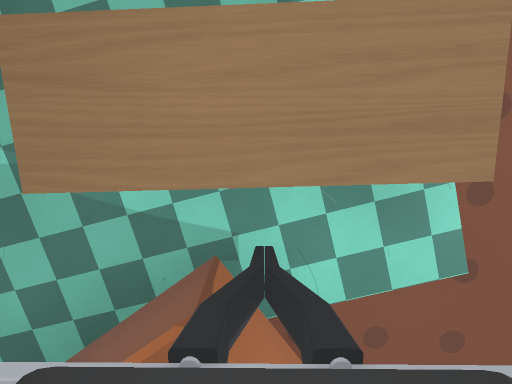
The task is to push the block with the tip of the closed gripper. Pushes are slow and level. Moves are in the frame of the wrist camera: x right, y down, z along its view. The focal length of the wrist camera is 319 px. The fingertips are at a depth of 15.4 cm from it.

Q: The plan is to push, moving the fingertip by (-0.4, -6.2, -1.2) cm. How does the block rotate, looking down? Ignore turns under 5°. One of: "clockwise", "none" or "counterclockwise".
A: none
